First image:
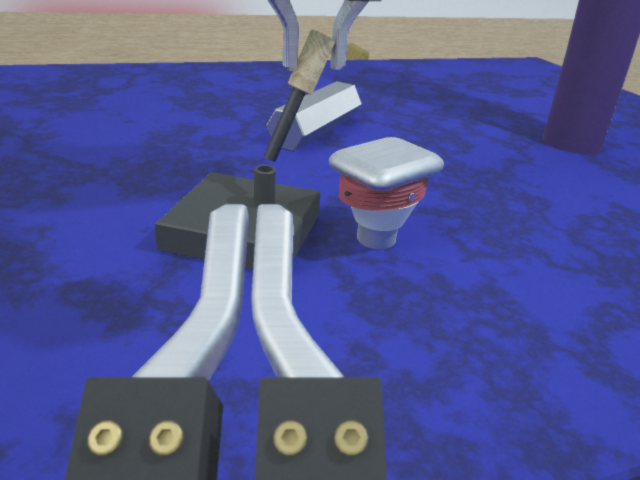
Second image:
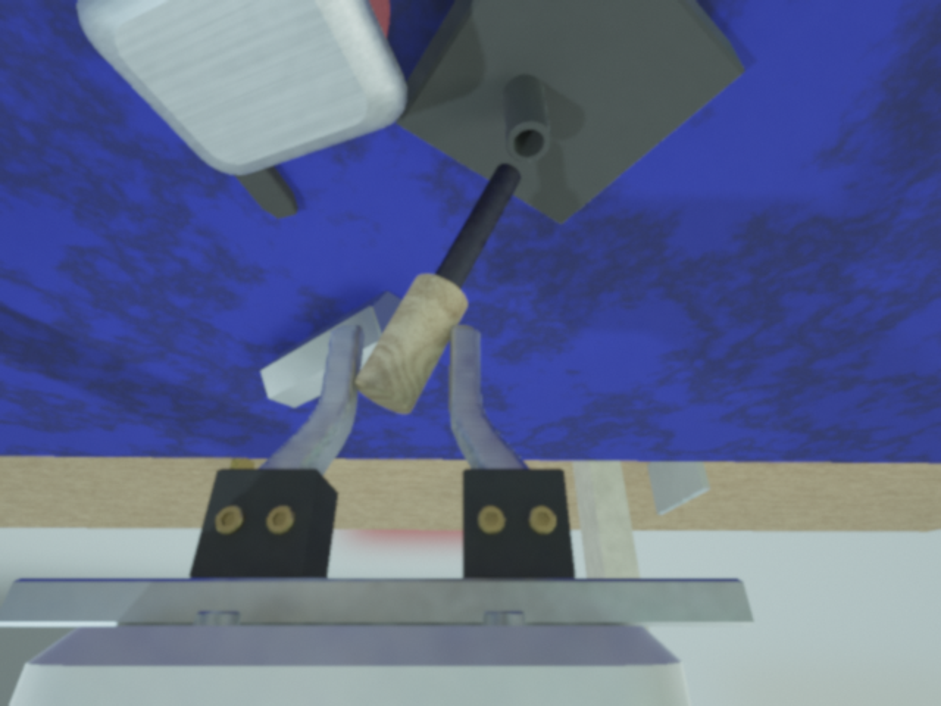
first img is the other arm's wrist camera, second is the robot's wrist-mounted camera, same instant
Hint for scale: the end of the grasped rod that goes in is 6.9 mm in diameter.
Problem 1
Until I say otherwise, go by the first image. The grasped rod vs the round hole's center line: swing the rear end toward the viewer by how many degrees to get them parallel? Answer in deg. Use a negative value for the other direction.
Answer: 15
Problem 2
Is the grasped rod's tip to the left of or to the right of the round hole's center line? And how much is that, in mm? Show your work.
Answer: Leading end at [269, 159], round hole at [265, 168]
Gap along the axis ≈ 1.7 mm
Pushed straight in, it lands at [269, 162]
Its miss has a component of 3.8 px to the right
Scale that way ≈ 2.0 px/mm
Offset = 3.8 / 2.0 = 1.9 mm
So: 1.9 mm right
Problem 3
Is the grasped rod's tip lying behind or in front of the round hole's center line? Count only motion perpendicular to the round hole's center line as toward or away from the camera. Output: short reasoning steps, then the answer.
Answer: The first image: leading end at [269, 159], round hole at [265, 168]
The second image: leading end at [508, 174], round hole at [528, 143]
Let g be the gap along the axis, d the offset away from the first image's camera, and s the offset to the right in the first image
s ≈ 1.9 mm
In the first image it looks 4.9 mm out along the axis: 0.92 g + 0.4 d = 4.9
In the second image it looks -5.8 mm across the axis (right is positive): -0.49 d - 0.87 s = -5.8
Solving: g = 1.6 mm, d = 8.5 mm
So: Behind
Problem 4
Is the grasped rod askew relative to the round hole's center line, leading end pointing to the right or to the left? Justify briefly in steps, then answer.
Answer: Leading end at [269, 159]
50 mm back along its center line: [310, 65]
If it were straight, that would be at [271, 58]
The difference has a component of 39.7 px to the right
At about 2.11 px/mm, that's 39.7 / 2.11 = 18.8 mm
Its rear end leans asin(18.8 / 50) = 22° that way, so its leading end points to the left
So: Left
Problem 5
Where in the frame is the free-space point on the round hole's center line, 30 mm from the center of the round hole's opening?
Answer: [266, 109]
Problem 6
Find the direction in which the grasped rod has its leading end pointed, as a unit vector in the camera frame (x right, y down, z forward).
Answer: [-0.42, 0.88, 0.22]
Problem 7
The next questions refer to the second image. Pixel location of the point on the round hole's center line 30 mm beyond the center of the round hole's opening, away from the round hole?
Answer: [538, 235]
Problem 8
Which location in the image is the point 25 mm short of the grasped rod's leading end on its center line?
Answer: [466, 249]
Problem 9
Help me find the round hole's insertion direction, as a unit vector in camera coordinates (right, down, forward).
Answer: [0.00, -0.86, 0.50]
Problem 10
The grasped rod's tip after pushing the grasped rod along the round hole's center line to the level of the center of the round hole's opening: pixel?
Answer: [508, 170]
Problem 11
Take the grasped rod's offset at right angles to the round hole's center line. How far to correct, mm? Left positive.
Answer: -5.6 mm
